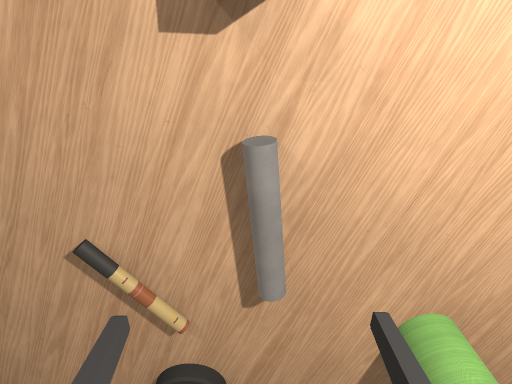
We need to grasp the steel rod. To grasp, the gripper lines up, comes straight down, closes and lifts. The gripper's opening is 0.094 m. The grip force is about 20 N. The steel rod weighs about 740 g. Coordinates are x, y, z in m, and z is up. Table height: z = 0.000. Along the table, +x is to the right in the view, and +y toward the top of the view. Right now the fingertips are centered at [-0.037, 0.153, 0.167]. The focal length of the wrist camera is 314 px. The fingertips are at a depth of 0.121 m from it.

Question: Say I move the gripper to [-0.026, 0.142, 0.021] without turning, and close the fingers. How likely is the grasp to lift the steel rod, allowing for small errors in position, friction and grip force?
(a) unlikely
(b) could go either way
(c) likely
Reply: a

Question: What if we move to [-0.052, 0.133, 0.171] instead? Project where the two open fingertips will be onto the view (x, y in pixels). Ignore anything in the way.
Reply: [95, 365] and [330, 361]

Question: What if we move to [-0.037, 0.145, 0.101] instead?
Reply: [169, 240] and [330, 238]

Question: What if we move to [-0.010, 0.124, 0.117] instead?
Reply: [214, 286] and [378, 284]
